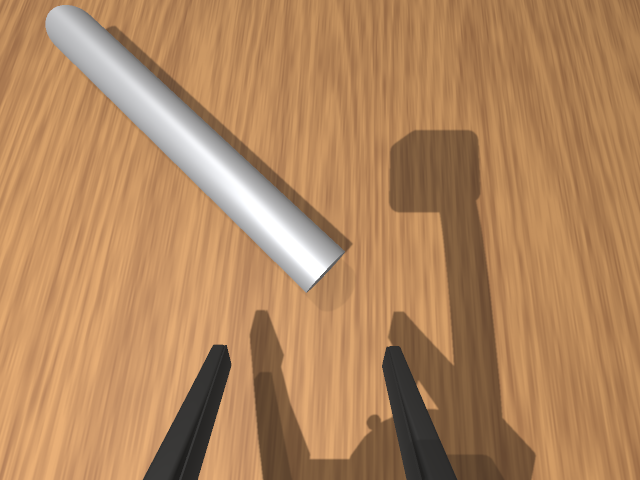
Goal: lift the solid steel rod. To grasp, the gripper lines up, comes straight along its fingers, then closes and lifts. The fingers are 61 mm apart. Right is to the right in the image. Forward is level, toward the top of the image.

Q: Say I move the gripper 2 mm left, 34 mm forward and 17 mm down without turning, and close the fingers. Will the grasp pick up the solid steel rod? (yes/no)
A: no
